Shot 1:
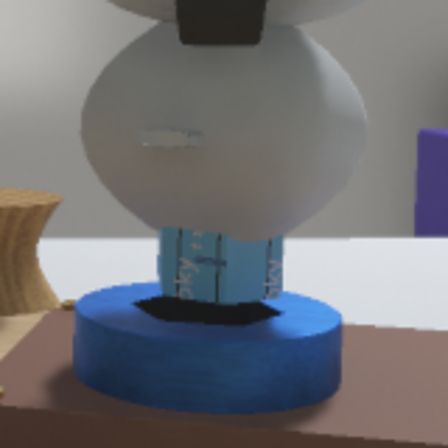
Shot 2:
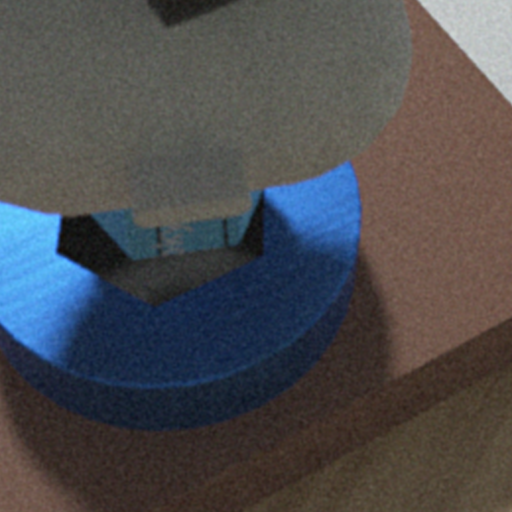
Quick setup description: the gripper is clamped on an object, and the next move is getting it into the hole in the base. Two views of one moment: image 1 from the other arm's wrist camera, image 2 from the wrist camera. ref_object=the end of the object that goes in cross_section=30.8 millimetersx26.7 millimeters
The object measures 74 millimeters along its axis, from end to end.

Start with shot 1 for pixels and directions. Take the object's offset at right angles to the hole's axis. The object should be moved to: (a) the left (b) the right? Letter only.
a
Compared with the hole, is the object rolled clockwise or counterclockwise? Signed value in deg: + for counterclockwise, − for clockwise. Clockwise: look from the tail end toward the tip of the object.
-19
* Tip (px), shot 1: (217, 289)
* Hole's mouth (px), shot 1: (207, 308)
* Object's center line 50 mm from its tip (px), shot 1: (225, 69)
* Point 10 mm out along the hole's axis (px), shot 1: (208, 264)
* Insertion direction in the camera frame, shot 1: [-0.02, 1.00, 0.06]
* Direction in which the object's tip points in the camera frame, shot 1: [-0.03, 1.00, 0.07]
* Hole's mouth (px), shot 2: (162, 204)
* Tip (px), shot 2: (173, 181)
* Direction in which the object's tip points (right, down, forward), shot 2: [-0.01, 0.59, 0.81]
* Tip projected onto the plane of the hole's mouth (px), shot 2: (175, 198)
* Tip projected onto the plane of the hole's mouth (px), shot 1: (216, 308)
